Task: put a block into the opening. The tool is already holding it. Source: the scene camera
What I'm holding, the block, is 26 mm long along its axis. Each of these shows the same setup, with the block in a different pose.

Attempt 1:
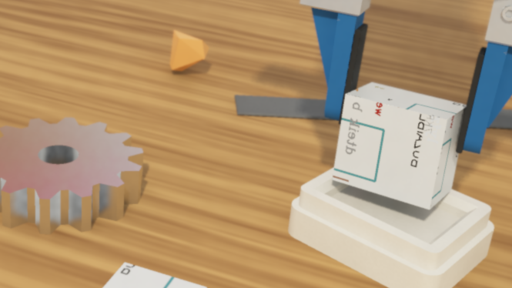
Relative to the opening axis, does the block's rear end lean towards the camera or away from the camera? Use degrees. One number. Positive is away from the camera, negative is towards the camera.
8
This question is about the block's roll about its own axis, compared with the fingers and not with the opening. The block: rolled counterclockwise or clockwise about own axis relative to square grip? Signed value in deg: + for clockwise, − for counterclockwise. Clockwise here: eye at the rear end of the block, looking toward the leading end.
11
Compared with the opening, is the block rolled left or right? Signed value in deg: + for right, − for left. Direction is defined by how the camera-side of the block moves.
8
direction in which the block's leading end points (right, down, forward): [-0.10, 0.95, 0.30]

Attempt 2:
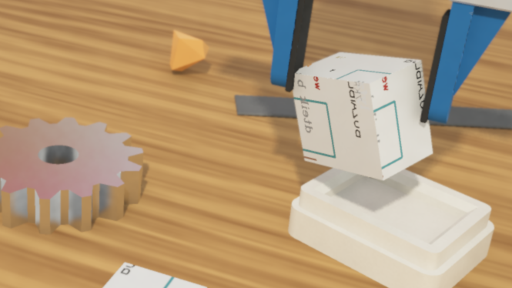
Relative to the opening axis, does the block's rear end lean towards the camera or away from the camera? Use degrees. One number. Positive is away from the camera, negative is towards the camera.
4
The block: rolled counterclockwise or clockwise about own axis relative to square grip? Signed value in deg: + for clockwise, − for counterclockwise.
30
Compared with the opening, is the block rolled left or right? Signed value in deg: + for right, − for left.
-11
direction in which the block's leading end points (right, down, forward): [0.19, 0.94, 0.30]

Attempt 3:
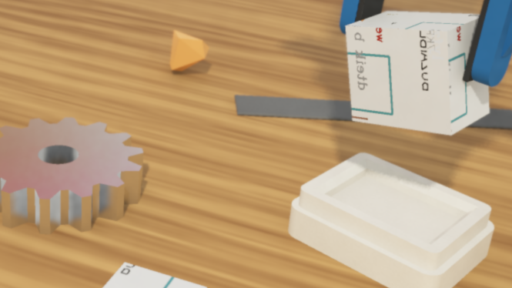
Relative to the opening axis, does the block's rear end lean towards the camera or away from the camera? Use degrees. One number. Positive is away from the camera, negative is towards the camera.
6
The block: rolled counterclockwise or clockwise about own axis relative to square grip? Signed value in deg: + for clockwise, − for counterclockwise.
0
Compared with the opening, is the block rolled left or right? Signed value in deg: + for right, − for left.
-3
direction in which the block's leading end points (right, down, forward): [0.12, 0.95, 0.28]

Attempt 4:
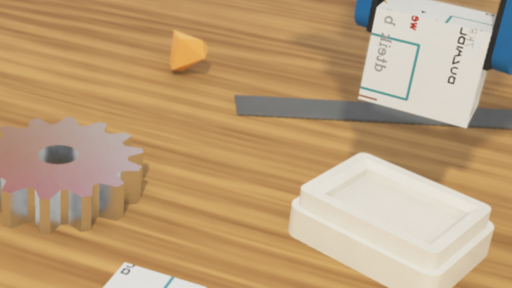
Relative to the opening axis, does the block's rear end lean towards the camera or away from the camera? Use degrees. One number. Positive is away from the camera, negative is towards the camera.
2
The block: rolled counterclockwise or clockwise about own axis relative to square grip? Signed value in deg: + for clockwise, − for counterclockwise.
-16
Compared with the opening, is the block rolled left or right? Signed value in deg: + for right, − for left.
16
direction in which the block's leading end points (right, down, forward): [-0.12, 0.91, 0.41]

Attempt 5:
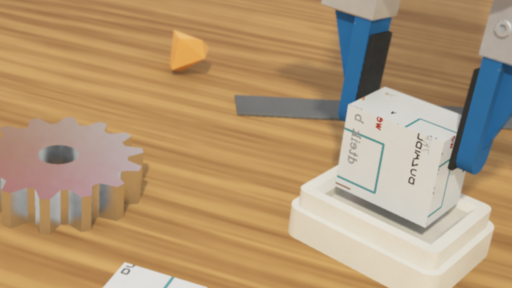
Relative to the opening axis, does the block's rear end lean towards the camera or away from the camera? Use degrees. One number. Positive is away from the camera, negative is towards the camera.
0
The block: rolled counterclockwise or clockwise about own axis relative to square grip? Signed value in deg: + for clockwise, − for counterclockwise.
0
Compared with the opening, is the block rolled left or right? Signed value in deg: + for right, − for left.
0
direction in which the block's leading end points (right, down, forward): [-0.08, 0.90, 0.43]

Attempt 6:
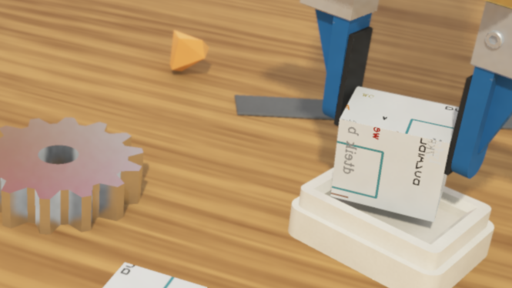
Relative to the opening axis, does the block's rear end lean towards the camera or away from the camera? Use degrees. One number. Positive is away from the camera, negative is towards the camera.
-7
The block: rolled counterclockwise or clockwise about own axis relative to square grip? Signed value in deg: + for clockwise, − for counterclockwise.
-20
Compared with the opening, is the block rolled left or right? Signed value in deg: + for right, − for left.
20
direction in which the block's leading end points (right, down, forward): [-0.02, 0.85, 0.52]

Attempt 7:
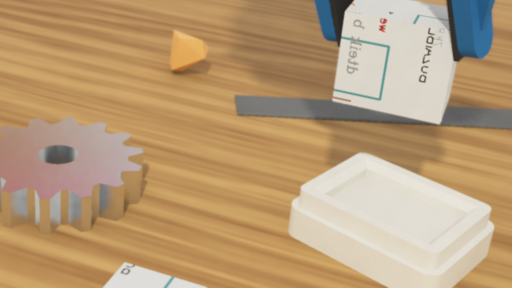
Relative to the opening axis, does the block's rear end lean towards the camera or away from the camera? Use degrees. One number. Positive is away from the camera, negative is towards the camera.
-1
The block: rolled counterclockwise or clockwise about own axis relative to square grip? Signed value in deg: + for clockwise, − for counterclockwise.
-22
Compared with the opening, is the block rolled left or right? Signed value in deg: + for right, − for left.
20
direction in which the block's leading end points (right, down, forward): [-0.07, 0.90, 0.44]

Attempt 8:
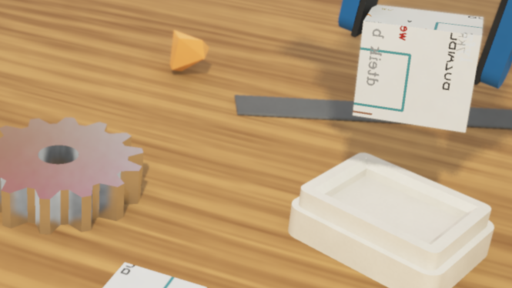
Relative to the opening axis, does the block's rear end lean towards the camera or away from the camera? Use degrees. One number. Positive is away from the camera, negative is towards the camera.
3
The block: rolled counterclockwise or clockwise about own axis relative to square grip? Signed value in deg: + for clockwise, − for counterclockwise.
-14
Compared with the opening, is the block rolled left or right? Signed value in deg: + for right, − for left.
23
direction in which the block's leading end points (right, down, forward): [-0.05, 0.93, 0.37]
